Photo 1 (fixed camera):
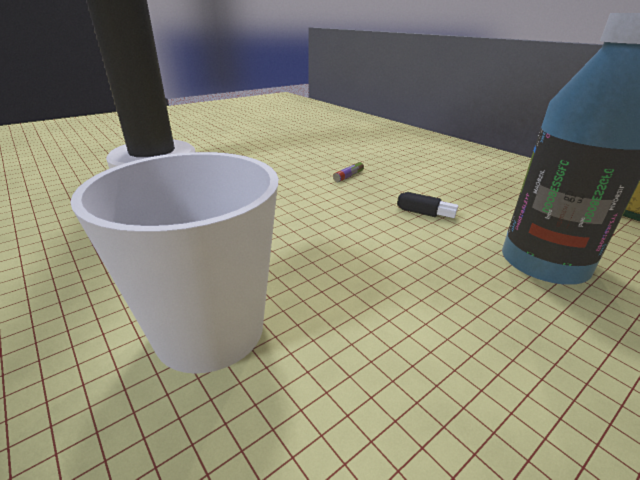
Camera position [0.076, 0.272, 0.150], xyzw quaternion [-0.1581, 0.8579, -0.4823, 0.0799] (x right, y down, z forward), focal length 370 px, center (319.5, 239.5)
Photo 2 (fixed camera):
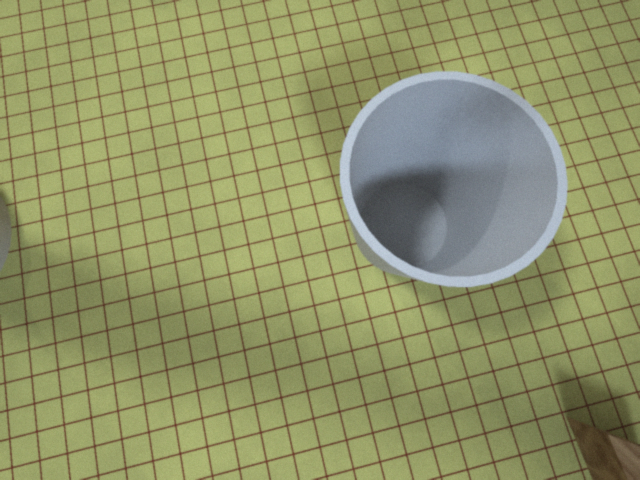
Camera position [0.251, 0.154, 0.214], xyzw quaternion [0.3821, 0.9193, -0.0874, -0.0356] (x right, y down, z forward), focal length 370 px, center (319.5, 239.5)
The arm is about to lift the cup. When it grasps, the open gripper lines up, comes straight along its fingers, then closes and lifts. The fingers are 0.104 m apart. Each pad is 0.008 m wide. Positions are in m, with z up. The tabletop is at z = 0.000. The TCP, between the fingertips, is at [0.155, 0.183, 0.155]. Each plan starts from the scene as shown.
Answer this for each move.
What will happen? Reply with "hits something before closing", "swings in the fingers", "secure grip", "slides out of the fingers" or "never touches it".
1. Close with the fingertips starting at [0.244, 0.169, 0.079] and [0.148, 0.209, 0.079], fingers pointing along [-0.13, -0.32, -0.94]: slides out of the fingers
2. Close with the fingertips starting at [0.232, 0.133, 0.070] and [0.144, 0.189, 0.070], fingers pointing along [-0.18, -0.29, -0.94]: secure grip
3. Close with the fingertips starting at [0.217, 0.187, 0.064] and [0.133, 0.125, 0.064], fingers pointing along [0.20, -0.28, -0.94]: secure grip
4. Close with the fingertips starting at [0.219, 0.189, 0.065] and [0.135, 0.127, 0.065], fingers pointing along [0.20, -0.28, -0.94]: secure grip
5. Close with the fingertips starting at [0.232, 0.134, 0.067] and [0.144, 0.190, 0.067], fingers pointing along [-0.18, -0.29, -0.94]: secure grip
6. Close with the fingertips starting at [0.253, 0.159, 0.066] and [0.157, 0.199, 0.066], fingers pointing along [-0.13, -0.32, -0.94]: slides out of the fingers
